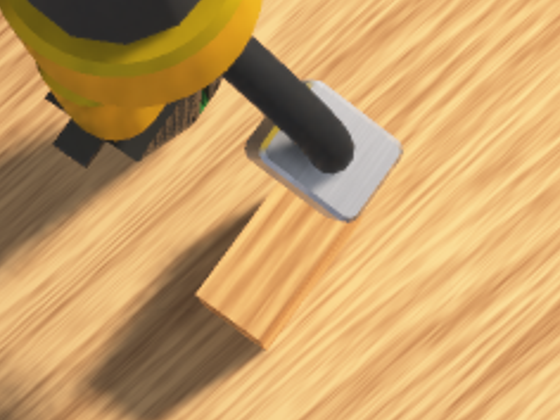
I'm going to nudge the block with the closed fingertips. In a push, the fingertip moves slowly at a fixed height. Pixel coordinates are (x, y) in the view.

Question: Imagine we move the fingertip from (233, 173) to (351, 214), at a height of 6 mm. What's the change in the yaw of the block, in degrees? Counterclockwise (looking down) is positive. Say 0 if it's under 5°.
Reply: -49

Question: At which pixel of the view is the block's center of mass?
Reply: (280, 256)
